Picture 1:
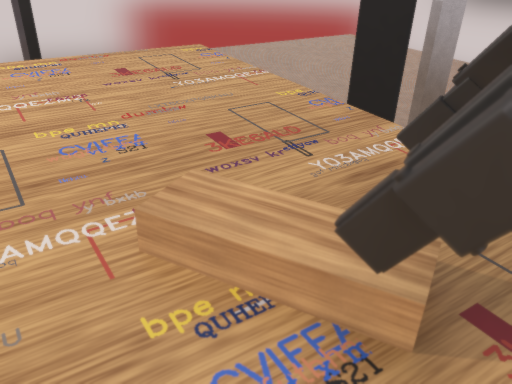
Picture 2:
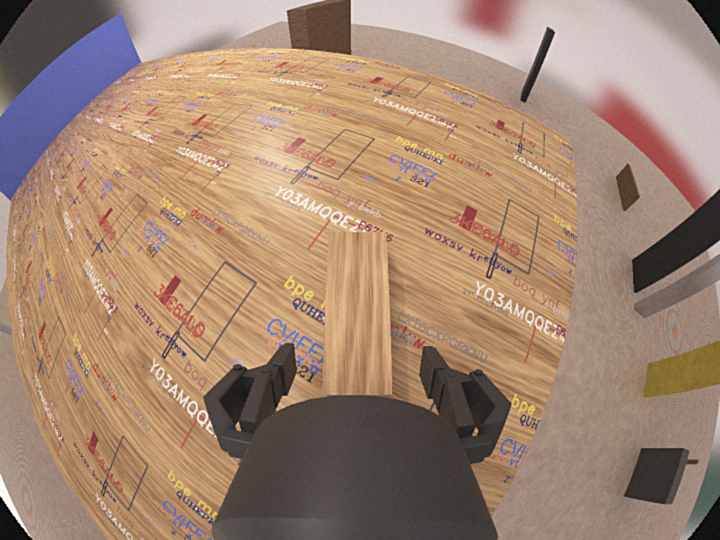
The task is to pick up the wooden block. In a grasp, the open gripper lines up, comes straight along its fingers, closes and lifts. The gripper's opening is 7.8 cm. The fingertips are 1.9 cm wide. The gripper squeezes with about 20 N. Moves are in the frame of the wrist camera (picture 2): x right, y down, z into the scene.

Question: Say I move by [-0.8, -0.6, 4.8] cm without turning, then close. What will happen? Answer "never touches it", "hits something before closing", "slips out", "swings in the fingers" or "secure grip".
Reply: secure grip

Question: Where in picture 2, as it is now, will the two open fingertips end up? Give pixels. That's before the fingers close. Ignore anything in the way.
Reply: [299, 331] and [397, 333]
